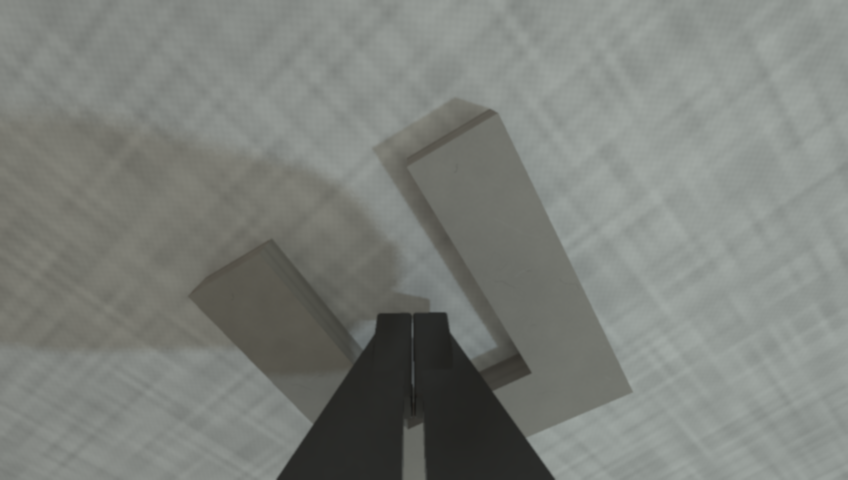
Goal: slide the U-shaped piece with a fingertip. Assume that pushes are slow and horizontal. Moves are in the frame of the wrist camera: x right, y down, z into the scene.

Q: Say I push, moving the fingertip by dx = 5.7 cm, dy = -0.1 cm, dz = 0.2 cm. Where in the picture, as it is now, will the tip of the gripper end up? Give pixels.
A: [599, 318]

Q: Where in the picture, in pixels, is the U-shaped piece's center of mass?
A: [439, 352]

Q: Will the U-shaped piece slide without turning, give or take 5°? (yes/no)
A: no

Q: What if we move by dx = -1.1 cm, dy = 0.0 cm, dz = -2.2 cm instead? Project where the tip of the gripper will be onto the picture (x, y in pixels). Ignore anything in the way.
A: [365, 341]

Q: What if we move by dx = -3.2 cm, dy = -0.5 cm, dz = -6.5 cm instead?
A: [163, 387]
